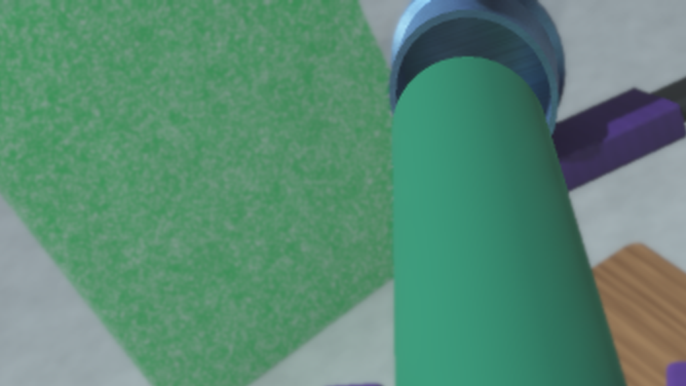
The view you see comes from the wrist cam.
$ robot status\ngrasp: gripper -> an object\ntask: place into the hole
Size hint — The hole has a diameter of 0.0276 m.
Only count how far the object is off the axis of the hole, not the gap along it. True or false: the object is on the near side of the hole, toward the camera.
False

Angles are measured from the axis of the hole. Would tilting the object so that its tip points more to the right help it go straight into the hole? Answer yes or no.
yes

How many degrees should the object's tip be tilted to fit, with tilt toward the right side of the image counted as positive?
6°

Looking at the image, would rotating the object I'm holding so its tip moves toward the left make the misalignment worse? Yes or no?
Yes
